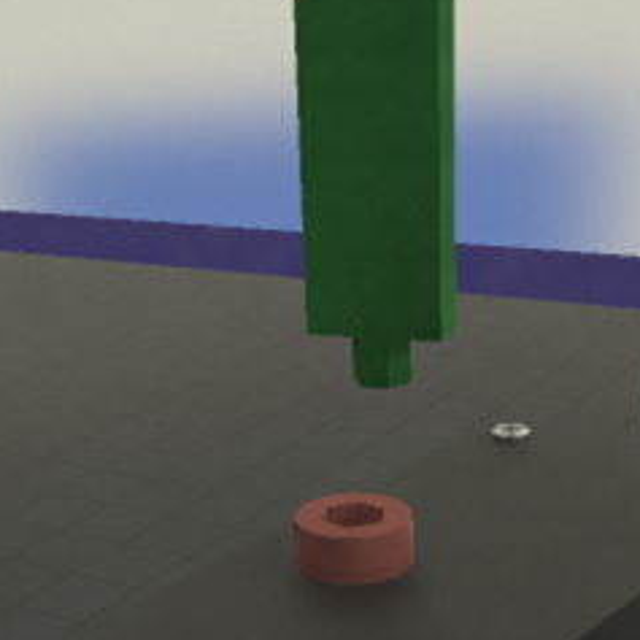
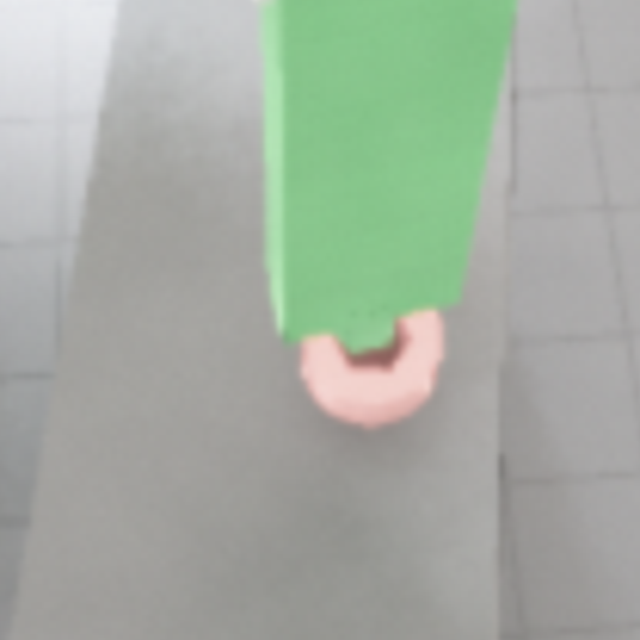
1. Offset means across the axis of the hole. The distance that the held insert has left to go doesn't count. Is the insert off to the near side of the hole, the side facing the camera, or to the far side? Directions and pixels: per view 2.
near
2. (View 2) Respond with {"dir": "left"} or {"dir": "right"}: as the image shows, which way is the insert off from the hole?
{"dir": "left"}
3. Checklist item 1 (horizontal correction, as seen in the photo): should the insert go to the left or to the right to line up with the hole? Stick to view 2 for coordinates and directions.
Right
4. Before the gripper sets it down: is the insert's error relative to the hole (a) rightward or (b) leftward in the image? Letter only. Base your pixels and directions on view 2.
b
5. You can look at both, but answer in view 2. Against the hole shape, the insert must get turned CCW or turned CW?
CW
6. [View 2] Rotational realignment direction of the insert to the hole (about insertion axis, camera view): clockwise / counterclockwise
clockwise
